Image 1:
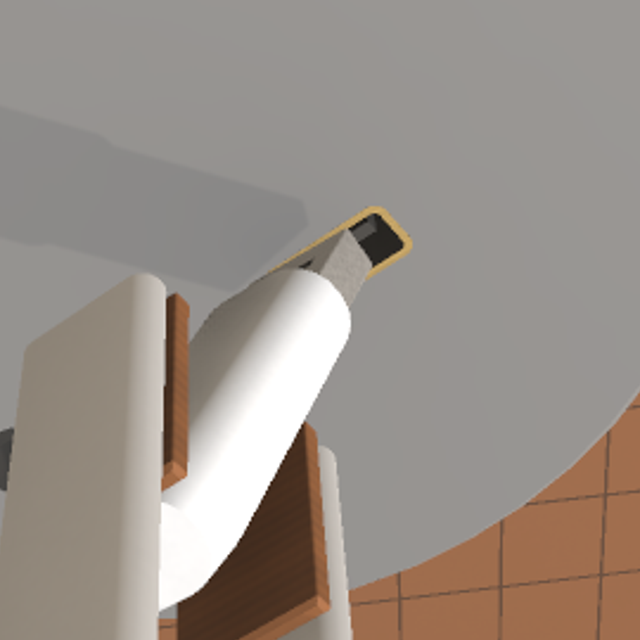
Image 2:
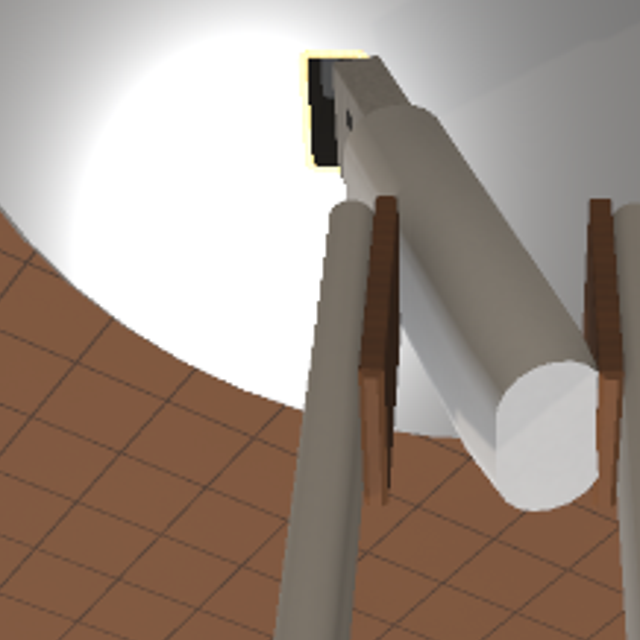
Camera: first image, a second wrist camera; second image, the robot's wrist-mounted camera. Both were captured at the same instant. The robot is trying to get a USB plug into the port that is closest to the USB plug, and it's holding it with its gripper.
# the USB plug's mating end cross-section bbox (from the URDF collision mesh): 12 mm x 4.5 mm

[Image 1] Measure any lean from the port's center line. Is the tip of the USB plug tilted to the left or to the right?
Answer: The tip is tilted to the right.
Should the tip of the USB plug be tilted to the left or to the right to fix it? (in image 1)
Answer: The tip should be tilted to the left.
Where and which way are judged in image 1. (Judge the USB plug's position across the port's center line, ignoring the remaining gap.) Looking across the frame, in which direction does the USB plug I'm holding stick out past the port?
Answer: To the left.
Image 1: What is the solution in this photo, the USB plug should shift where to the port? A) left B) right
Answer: B
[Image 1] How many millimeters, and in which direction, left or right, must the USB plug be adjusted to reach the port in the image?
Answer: 2.7 mm, right
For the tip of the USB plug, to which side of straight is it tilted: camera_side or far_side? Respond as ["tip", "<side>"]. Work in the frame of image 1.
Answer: ["tip", "far_side"]
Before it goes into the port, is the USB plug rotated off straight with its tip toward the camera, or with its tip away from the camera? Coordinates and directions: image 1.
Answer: It's rotated with its tip away from the camera.
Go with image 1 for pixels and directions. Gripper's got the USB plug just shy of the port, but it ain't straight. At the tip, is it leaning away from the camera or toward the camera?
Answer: Away
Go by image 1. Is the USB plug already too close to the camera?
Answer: Yes
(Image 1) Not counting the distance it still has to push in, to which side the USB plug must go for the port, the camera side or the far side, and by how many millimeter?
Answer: To the far side, 1.0 mm.
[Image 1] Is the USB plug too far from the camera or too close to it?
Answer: Too close to the camera, by 1.0 mm.
